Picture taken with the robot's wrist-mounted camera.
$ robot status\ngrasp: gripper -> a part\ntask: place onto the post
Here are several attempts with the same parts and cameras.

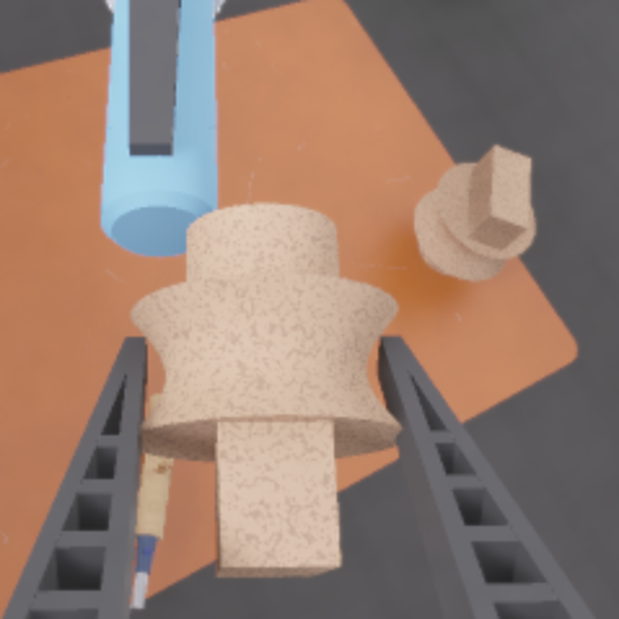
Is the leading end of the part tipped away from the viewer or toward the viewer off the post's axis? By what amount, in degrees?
11° toward
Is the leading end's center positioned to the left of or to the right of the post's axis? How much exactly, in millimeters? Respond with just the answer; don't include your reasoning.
18 mm right
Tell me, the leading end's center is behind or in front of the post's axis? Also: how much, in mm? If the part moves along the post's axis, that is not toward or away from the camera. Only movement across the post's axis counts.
5 mm in front
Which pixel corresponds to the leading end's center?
x=261, y=232
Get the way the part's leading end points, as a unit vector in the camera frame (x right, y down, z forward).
[-0.02, -0.91, 0.42]

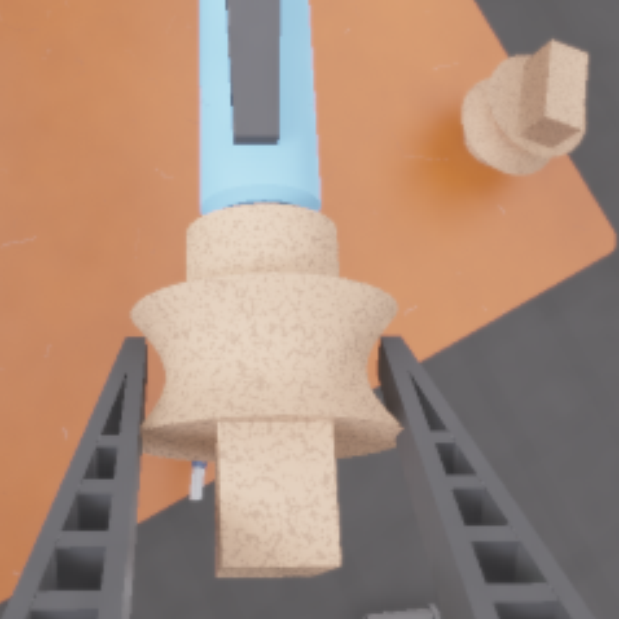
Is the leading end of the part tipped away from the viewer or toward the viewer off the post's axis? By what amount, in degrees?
0°
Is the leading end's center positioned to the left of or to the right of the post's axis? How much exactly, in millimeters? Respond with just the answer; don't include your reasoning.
0 mm
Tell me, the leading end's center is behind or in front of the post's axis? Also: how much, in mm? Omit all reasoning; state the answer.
0 mm
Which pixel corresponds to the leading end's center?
x=261, y=232
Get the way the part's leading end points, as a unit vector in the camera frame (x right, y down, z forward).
[-0.02, -0.91, 0.42]

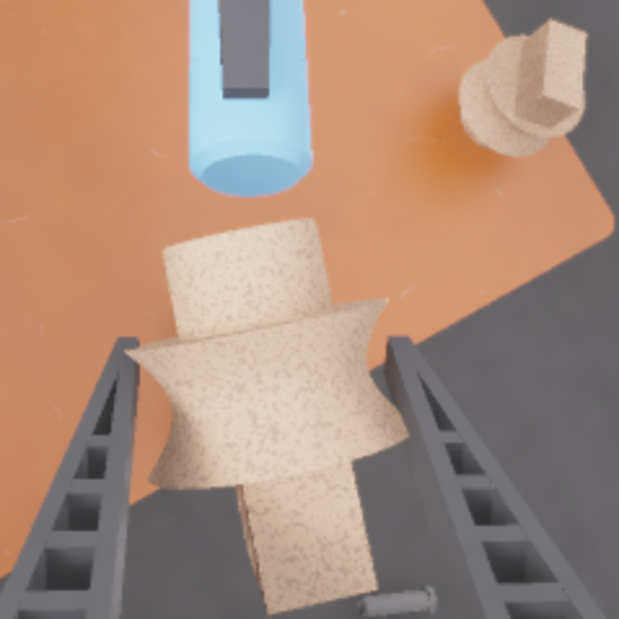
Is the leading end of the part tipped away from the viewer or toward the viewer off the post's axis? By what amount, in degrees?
18° toward
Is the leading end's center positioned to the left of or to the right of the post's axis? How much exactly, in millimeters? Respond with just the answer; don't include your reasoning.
2 mm left
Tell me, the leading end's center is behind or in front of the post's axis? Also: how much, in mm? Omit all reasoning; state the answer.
0 mm
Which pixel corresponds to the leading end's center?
x=238, y=234
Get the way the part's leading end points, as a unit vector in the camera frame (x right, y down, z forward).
[-0.20, -0.97, 0.11]

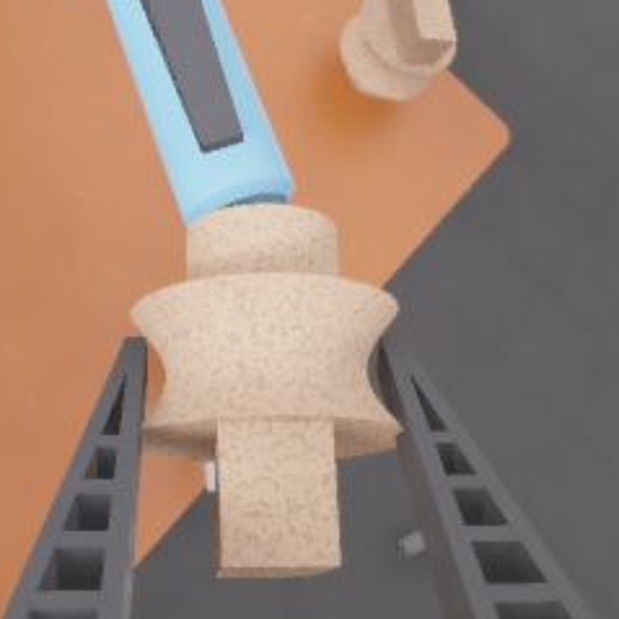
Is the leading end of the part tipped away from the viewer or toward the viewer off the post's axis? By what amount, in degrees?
4° away
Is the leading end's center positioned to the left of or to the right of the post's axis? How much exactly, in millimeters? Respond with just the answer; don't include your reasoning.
2 mm right
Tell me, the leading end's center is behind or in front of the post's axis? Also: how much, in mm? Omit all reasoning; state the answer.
6 mm in front
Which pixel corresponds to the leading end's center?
x=261, y=232
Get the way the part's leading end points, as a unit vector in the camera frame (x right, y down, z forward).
[-0.02, -0.91, 0.42]

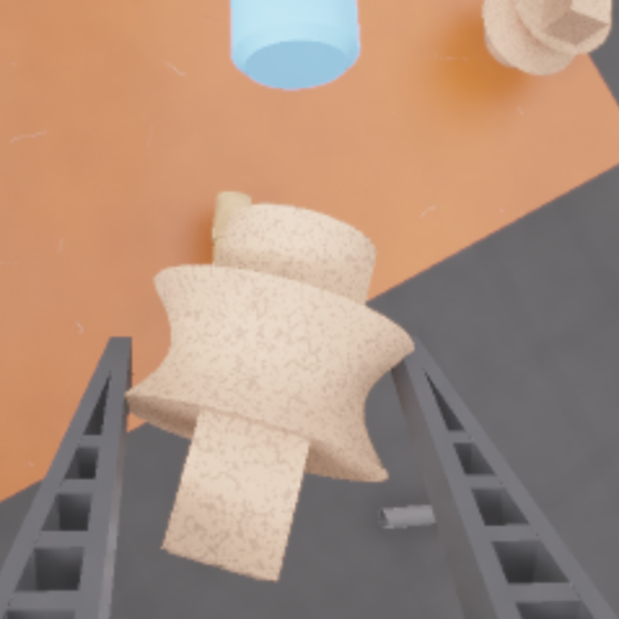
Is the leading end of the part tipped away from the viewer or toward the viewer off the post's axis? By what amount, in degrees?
3° away
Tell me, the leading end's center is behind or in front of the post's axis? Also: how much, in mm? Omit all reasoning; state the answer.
17 mm behind
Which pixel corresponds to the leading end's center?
x=302, y=236
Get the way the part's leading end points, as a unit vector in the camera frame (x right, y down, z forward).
[0.27, -0.89, 0.38]

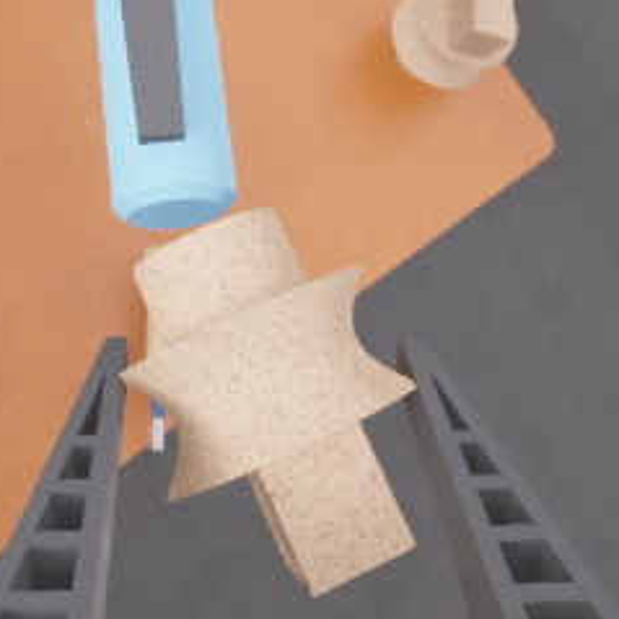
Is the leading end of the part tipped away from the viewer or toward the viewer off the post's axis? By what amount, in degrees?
5° toward
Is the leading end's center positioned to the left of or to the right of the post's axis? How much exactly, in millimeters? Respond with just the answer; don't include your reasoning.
4 mm right
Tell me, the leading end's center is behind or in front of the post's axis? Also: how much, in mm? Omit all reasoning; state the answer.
0 mm
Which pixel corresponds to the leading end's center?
x=203, y=241
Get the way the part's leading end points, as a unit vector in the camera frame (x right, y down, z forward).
[-0.41, -0.89, 0.20]

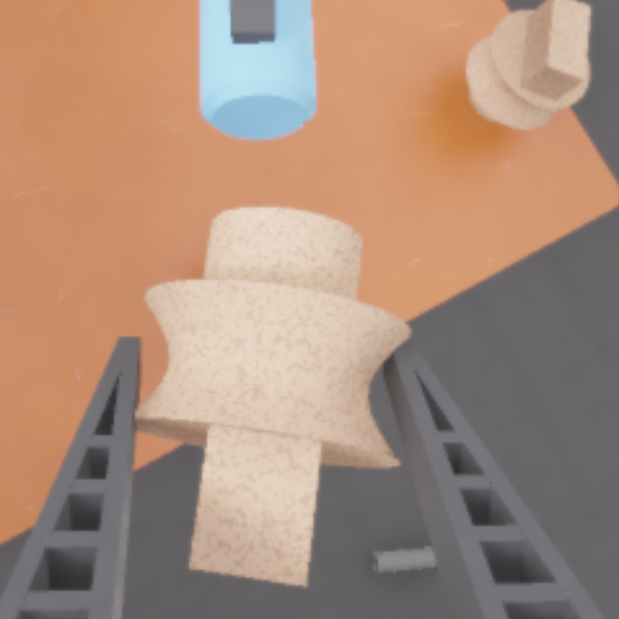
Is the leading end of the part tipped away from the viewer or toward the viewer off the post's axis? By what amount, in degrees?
4° toward
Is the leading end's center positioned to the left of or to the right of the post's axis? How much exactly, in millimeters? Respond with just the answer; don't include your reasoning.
4 mm right
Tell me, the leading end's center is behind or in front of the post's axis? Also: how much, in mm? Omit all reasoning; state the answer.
0 mm
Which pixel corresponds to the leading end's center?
x=286, y=232
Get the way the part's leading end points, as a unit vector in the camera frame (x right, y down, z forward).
[0.14, -0.93, 0.35]

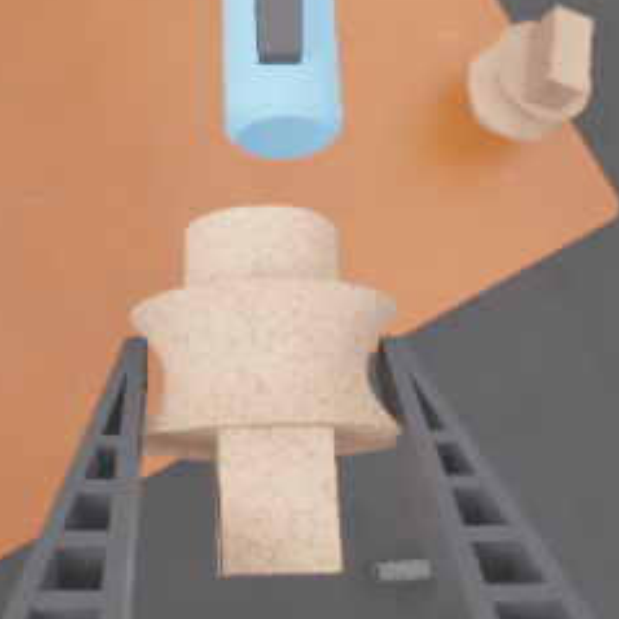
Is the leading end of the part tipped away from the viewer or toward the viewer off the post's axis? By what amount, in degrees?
2° toward
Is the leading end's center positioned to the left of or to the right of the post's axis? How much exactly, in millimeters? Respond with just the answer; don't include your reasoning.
5 mm left
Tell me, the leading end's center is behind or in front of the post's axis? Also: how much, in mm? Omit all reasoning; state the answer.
1 mm in front
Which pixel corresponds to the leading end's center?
x=259, y=231
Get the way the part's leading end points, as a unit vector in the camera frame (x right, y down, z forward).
[-0.02, -0.92, 0.39]
